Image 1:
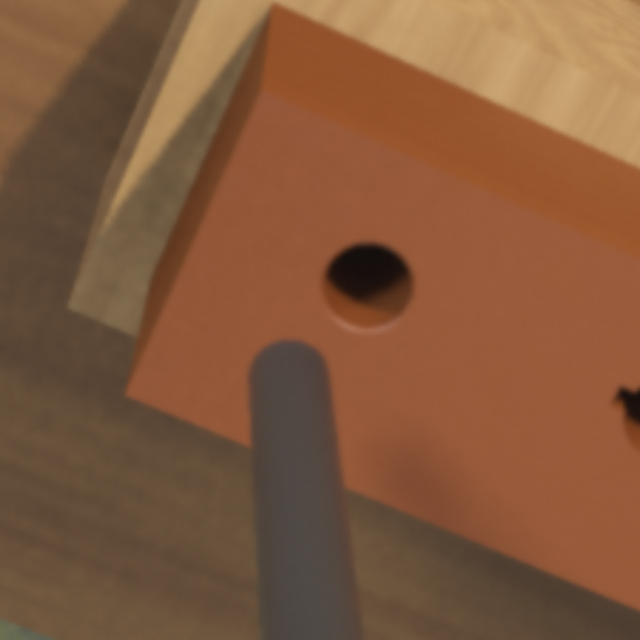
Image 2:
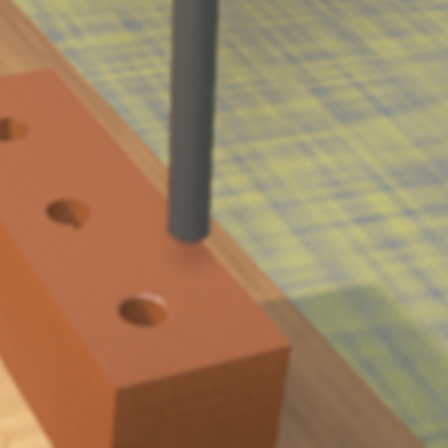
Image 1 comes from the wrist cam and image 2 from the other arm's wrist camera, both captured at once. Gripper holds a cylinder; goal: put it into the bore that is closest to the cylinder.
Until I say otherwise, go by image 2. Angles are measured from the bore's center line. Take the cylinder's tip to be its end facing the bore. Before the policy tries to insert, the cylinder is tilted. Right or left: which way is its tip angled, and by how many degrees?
Right, 3 degrees

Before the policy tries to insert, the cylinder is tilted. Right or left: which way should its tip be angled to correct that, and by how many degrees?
Left, 3 degrees

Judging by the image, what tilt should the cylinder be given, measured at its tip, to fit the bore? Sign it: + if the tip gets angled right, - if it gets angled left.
-3°

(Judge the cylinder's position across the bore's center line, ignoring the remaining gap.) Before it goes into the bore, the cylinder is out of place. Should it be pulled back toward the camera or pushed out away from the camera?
Pushed out

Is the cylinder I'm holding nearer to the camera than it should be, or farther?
It's nearer than it should be.

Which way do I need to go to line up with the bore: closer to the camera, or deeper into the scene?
Deeper into the scene.

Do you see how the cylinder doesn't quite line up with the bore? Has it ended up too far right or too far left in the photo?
It's ended up too far right.

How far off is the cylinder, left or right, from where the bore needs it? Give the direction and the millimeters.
5 mm right
